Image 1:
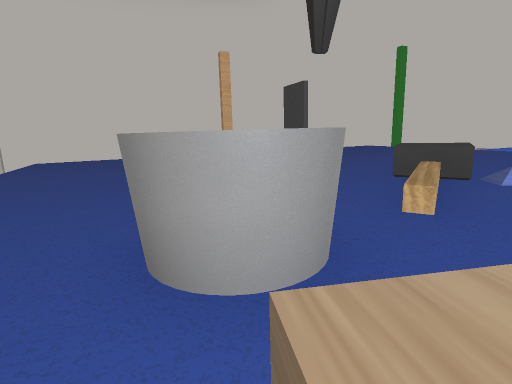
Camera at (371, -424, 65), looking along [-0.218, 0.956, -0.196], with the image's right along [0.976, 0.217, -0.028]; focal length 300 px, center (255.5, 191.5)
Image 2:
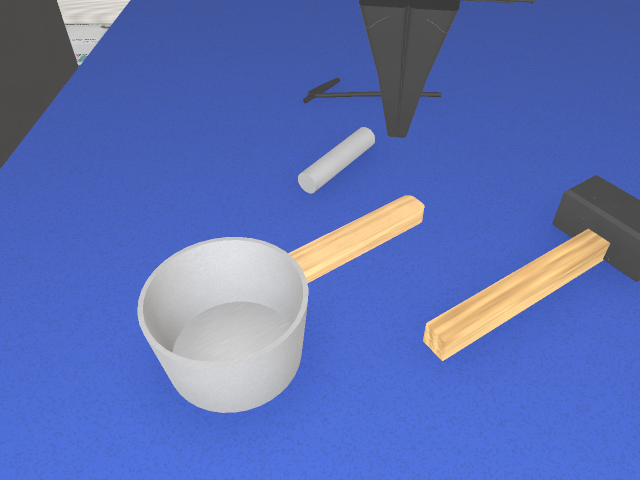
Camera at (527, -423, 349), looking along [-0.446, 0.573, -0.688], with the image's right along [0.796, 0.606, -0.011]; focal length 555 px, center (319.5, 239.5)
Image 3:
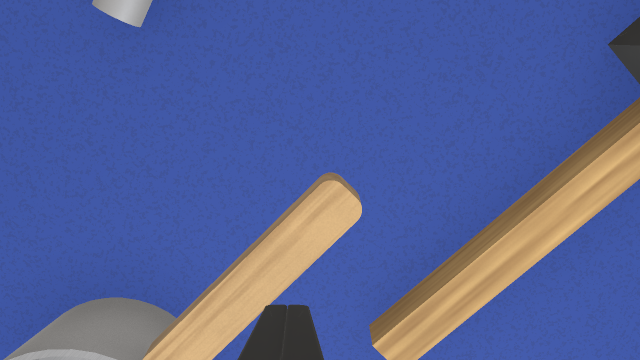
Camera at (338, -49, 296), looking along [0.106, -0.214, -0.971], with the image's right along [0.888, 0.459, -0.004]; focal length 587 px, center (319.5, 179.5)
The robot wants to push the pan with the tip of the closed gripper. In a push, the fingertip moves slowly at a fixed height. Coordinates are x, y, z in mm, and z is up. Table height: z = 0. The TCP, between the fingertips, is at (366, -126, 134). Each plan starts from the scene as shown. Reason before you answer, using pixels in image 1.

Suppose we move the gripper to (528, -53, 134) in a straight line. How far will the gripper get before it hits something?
Path of the gripper's tip: (319, 53) to (482, 57)
Height above the table: 134 mm to 134 mm
Nothing is in the way.
Answer: All the way

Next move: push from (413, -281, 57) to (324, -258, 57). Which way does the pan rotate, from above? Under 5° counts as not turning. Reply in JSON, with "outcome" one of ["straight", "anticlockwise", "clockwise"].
Center of mass: (245, 198)
Path: (424, 145) to (238, 146)
Looking along the push, its line passes 1 mm right of the center of mass.
That leaves almost no lever to turn it.
Answer: {"outcome": "straight"}
